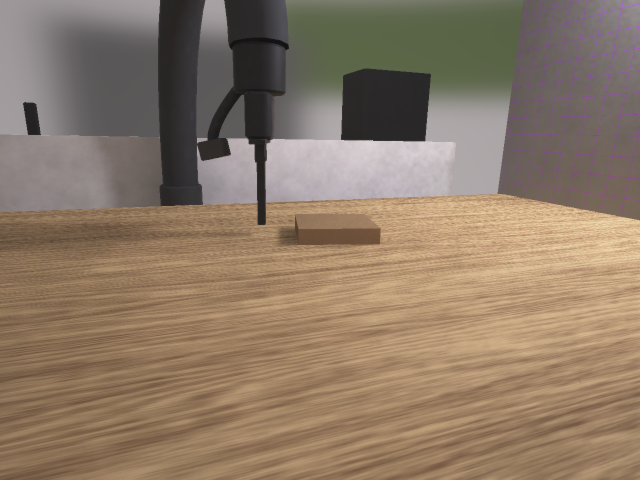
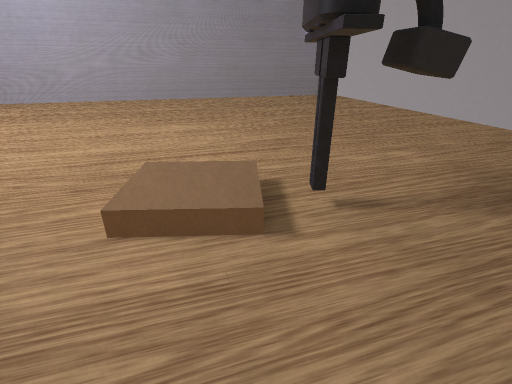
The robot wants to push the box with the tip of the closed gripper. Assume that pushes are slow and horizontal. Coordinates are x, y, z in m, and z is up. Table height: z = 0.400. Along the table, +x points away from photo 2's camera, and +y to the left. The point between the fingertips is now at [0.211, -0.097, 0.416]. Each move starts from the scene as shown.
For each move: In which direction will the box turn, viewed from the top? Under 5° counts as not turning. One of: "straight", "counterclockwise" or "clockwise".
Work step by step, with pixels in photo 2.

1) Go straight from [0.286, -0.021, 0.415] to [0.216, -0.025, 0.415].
Center of mass: [195, 192]
Path: [231, 158] to [228, 184]
Looking along the push, its line passes 0.028 m left of the center of mass.
Pushing on the left turns it clockwise.
Answer: clockwise

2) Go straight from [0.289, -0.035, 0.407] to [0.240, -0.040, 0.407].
Center of mass: [195, 192]
Path: [244, 164] to [247, 182]
Looking along the push, its line passes 0.045 m left of the center of mass.
Pushing on the left turns it clockwise.
Answer: clockwise

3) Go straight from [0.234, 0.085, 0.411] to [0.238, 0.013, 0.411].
Center of mass: [195, 192]
Path: [108, 180] to [189, 178]
Looking along the push, its line passes 0.028 m left of the center of mass.
Pushing on the left turns it clockwise.
Answer: clockwise

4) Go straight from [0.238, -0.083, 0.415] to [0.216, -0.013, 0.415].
Center of mass: [195, 192]
Path: [295, 175] to [215, 184]
Looking along the push, its line passes 0.001 m right of the center of mass.
That leaves almost no lever to turn it.
Answer: straight

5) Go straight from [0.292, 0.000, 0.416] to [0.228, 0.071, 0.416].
Center of mass: [195, 192]
Path: [212, 156] to [120, 178]
Looking along the push, its line passes 0.058 m right of the center of mass.
Pushing on the right turns it counterclockwise.
Answer: counterclockwise

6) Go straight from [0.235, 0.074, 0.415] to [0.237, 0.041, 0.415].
Center of mass: [195, 192]
Path: [119, 175] to [157, 175]
Looking along the push, its line passes 0.028 m left of the center of mass.
Pushing on the left turns it clockwise.
Answer: clockwise

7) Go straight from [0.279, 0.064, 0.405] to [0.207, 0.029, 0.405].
Center of mass: [195, 192]
Path: [149, 169] to [162, 200]
Looking along the push, its line passes 0.025 m right of the center of mass.
Pushing on the right turns it counterclockwise.
Answer: counterclockwise

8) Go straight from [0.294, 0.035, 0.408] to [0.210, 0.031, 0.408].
Center of mass: [195, 192]
Path: [180, 161] to [160, 194]
Looking along the push, its line passes 0.029 m right of the center of mass.
Pushing on the right turns it counterclockwise.
Answer: counterclockwise
